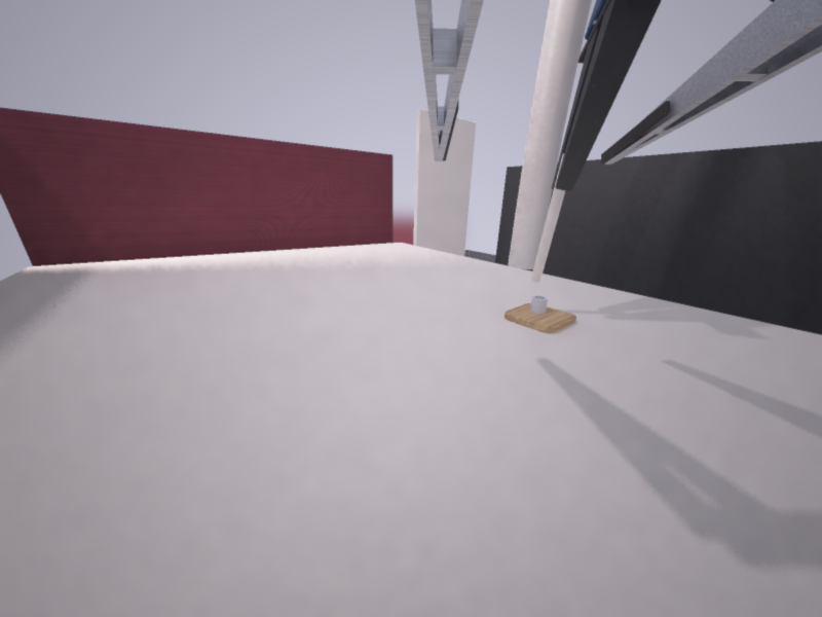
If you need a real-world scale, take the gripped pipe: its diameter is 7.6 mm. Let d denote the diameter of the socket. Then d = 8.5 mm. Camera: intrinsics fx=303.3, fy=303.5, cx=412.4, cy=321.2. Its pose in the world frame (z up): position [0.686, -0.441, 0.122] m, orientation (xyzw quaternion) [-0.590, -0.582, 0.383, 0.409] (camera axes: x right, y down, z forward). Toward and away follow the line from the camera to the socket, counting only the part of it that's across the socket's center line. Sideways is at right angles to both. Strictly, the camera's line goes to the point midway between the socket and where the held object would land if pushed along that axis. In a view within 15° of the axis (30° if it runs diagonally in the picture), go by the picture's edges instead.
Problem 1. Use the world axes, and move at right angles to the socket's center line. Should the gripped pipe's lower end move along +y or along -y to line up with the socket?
+y

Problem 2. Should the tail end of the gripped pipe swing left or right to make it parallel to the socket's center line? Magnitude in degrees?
Left, 4 deg

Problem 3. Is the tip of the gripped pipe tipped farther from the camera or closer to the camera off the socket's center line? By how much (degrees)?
Farther, 18 deg

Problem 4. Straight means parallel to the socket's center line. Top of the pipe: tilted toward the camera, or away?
Toward

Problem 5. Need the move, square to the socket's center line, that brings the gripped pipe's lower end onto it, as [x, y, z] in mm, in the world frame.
[8.7, 2.6, 0.0]

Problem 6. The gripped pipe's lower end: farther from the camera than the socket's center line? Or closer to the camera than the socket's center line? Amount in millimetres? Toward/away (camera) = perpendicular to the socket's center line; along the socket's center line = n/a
Can't tell exactly from this view: somewhere between 1.0 mm closer and 13.0 mm farther. I'd look again from closer, or from another side.

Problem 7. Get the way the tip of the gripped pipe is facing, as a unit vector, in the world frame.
[-0.32, 0.07, -0.95]

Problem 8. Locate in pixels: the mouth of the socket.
(540, 297)

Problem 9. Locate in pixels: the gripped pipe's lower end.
(535, 280)

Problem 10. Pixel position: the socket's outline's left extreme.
(534, 296)

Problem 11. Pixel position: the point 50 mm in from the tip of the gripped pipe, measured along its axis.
(550, 222)

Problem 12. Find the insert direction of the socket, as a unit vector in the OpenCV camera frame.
[-0.02, 0.93, 0.37]

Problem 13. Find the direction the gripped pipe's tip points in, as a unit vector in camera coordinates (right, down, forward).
[0.03, 0.76, 0.65]

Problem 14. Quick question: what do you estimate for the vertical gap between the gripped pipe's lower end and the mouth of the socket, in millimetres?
12.7 mm

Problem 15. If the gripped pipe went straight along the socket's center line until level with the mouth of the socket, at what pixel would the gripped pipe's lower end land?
(532, 294)

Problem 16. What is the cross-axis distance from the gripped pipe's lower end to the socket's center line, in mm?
9.1 mm
